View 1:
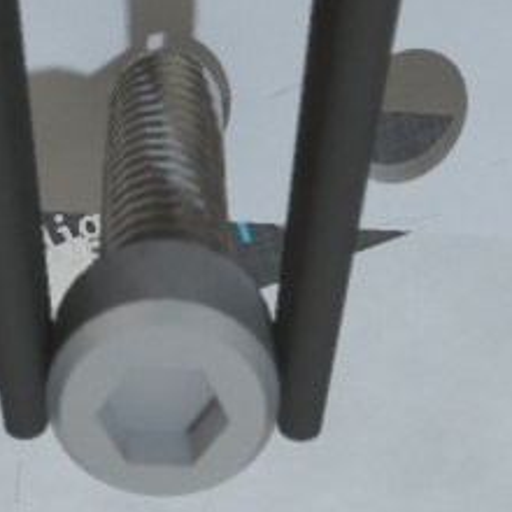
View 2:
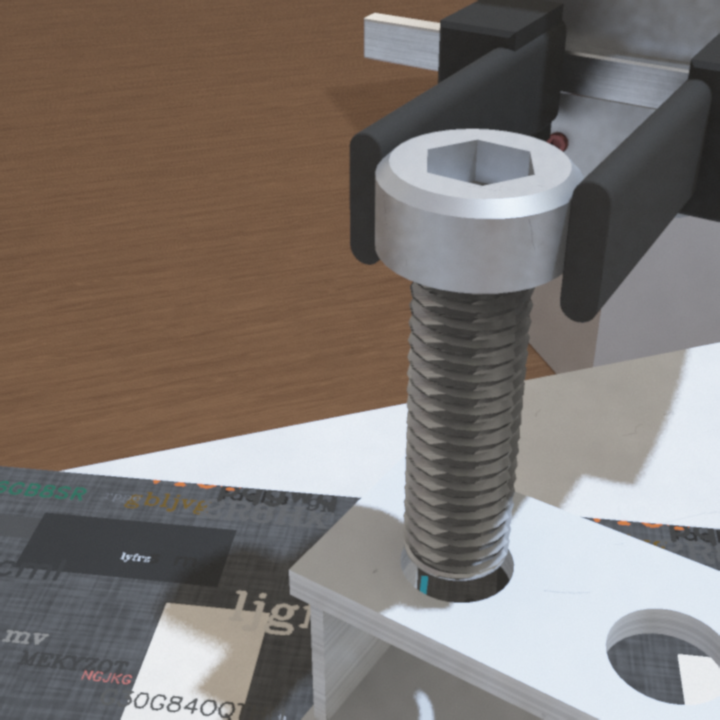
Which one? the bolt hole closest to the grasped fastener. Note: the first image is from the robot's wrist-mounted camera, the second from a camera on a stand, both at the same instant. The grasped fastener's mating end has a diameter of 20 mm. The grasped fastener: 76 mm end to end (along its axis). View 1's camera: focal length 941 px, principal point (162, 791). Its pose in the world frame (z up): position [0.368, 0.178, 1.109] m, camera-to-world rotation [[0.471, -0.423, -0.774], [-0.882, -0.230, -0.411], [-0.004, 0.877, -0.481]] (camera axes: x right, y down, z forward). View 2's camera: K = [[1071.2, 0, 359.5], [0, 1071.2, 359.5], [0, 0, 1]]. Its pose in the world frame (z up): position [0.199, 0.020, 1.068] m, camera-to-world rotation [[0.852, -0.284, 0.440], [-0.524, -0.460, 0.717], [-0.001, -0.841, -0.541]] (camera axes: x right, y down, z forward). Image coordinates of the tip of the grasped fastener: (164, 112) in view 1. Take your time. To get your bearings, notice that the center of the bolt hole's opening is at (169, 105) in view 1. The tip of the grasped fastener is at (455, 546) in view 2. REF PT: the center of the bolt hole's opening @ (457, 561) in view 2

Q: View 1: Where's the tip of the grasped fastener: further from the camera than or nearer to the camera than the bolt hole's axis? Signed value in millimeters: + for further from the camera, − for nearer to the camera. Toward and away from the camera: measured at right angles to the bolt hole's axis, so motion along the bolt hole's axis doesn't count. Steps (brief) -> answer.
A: View 1: tip at (164, 112), bolt hole at (169, 105)
View 2: tip at (455, 546), bolt hole at (457, 561)
Let g be the gap along the axis, d the offset away from view 1's camera, and s the offset to the right in view 1
s ≈ -0.8 mm
In view 1 it looks 0.9 mm out along the axis: 0.43 g + 0.9 d = 0.9
In view 2 it looks 2.8 mm out along the axis: 0.73 g - 0.63 d - 0.27 s = 2.8
Solving: g = 3.1 mm, d = -0.5 mm
So: -0.5
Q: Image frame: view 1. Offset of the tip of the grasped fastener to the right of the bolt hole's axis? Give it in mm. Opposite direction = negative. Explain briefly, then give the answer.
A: Tip at (164, 112), bolt hole at (169, 105)
Gap along the axis ≈ 3.1 mm
Pushed straight in, it lands at (164, 102)
Its miss has a component of 4.4 px to the left
Scale that way ≈ 5.79 px/mm
Offset = 4.4 / 5.79 = 0.8 mm
So: -0.8
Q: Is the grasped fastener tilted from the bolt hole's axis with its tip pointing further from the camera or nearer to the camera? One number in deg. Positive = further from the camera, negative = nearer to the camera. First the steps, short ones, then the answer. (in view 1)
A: Tip at (164, 112)
50 mm back along its center line: (163, 294)
If it were straight, that would be at (163, 294)
The difference has a component of 0.0 px nearer to the camera
At about 6.49 px/mm, that's 0.0 / 6.49 = 0.0 mm
Its rear end leans asin(0.0 / 50) = 0° that way
So: 0
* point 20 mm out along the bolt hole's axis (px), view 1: (169, 170)
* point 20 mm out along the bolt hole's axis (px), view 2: (462, 478)
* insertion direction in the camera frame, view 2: [0.00, 0.84, 0.54]
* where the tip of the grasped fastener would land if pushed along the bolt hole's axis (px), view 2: (454, 558)
